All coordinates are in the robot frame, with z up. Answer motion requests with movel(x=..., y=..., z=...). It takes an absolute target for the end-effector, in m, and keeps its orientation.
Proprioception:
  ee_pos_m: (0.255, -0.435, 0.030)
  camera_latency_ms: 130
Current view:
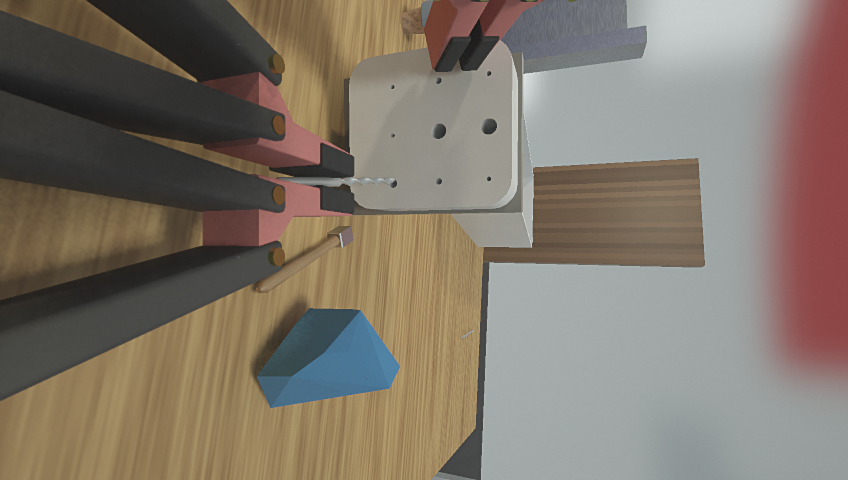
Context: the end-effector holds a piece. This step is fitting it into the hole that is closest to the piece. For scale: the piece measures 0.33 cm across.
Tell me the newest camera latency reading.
130 ms
